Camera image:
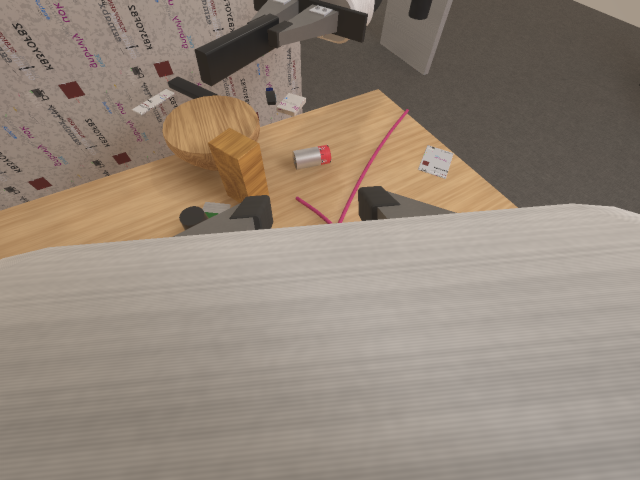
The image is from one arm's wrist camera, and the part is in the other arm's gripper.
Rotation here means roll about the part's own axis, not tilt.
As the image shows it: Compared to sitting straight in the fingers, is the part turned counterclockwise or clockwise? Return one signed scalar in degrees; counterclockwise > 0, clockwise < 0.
-5

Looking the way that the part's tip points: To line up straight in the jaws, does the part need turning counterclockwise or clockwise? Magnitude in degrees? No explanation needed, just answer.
clockwise, 5°

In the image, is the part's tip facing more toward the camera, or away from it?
toward
